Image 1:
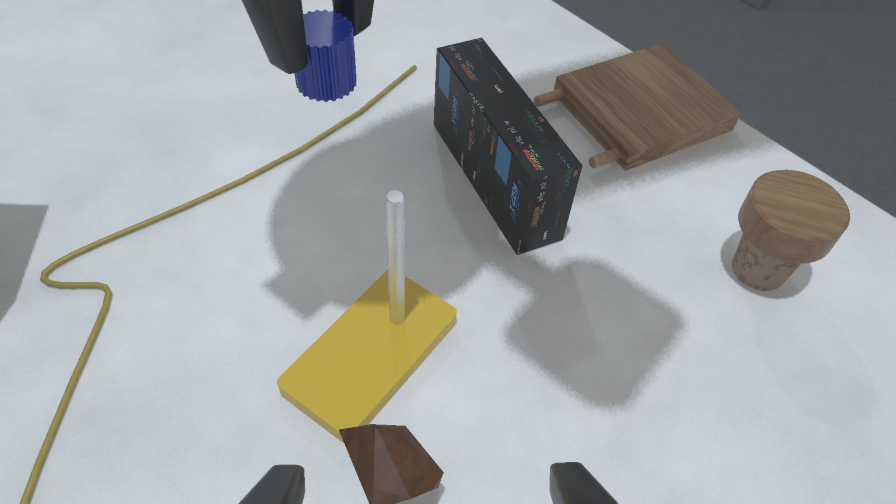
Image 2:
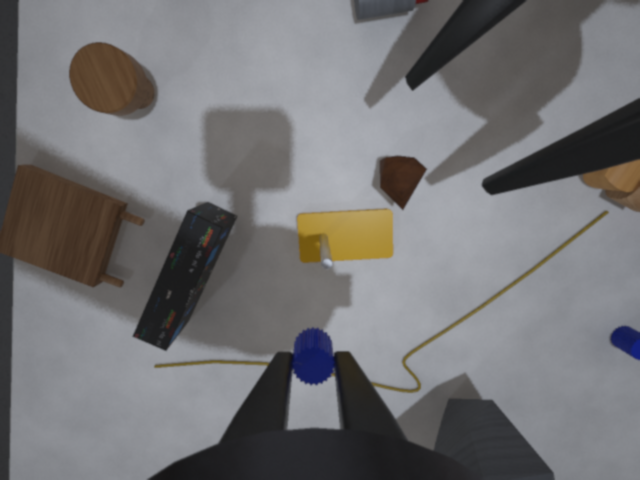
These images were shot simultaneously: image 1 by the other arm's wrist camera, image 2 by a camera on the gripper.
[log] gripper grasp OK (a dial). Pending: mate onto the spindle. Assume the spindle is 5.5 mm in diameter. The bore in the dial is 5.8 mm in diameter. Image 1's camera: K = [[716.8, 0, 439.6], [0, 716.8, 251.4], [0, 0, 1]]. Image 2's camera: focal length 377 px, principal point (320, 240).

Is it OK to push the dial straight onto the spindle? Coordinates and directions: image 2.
No. Shift the dial 8.4 mm to the right and 31.5 mm nearer to the camera. Then guide it straight on.
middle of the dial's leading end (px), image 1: (326, 82)
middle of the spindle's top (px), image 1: (395, 196)
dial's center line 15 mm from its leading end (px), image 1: (321, 37)
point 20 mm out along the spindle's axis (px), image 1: (394, 144)
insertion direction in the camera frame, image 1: [-0.04, 0.63, 0.78]
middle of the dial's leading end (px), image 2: (313, 344)
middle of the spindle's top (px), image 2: (327, 264)
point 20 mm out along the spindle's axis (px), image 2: (328, 277)
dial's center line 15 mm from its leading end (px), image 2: (313, 362)
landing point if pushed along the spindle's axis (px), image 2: (313, 326)
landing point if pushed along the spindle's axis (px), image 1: (332, 133)
